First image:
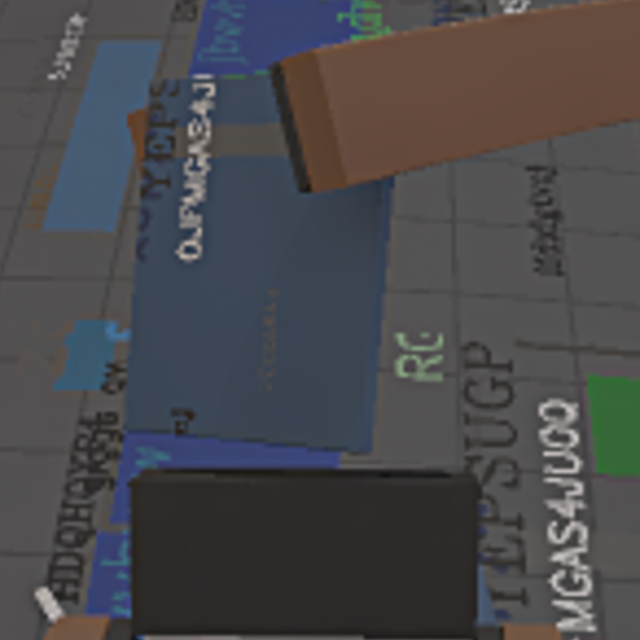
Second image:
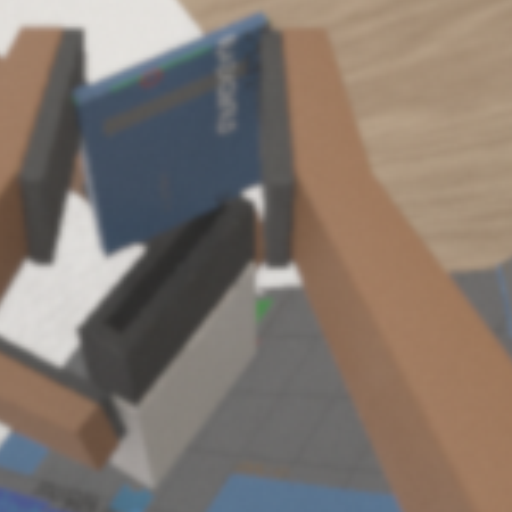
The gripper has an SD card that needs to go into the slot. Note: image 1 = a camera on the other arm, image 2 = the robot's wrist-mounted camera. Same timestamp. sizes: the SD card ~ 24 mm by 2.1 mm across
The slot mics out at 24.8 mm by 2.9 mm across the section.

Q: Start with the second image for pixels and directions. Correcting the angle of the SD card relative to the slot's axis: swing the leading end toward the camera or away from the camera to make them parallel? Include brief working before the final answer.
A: If it were straight, the SD card would be seen about 38° from end-on
It's seen about 33° from end-on
Its tail end leans 38 - 33 = 5° toward the camera, so its leading end points away from the camera
=> Toward
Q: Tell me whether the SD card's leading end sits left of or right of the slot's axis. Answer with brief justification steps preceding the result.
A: Leading end at (183, 215), slot at (168, 261)
Gap along the axis ≈ 2.9 mm
Pushed straight in, it lands at (184, 228)
Its miss has a component of 18.4 px right
Scale that way ≈ 7.5 px/mm
Offset = 18.4 / 7.5 = 2.5 mm
=> Right
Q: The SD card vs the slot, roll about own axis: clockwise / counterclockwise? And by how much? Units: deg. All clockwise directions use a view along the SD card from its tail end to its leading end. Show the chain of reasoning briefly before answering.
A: Across its leading end, its midline runs from (102, 253) to (260, 178)
Matched to the slot, that would run from (129, 281) to (232, 154)
So it's rolled about 27° clockwise
=> 27° clockwise
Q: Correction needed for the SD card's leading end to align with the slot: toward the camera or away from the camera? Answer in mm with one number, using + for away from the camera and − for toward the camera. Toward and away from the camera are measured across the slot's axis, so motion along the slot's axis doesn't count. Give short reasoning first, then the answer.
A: The second image: leading end at (183, 215), slot at (168, 261)
The first image: leading end at (241, 440), slot at (306, 472)
Let g be the gap along the axis, d the offset away from the second image's camera, and s the offset to the right in the second image
s ≈ 2.4 mm
In the second image it looks 5.8 mm out along the axis: 0.58 g + 0.81 d - 0.01 s = 5.8
In the first image it looks 2.7 mm out along the axis: 0.99 g - 0.08 d + 0.11 s = 2.7
Solving: g = 2.9 mm, d = 5.1 mm
=> -5.1
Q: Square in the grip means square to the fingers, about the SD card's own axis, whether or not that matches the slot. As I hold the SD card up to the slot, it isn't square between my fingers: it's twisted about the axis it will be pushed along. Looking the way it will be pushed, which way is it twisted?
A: Counterclockwise
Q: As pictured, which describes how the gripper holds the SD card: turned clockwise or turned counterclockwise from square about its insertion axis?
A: It's held turned counterclockwise from square.
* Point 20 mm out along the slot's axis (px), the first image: (309, 243)
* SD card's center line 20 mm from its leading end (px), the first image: (259, 210)
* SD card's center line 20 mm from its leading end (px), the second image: (176, 122)
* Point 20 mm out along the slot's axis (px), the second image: (158, 162)
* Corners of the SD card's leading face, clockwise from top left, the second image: (98, 247), (256, 173), (264, 184), (105, 260)
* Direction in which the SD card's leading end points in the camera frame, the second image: [-0.03, 0.66, 0.75]
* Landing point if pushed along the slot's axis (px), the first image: (241, 474)
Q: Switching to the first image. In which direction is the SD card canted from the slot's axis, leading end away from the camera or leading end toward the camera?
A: Toward
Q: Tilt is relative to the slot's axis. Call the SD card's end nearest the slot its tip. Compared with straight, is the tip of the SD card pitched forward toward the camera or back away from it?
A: The tip is pitched forward toward the camera.
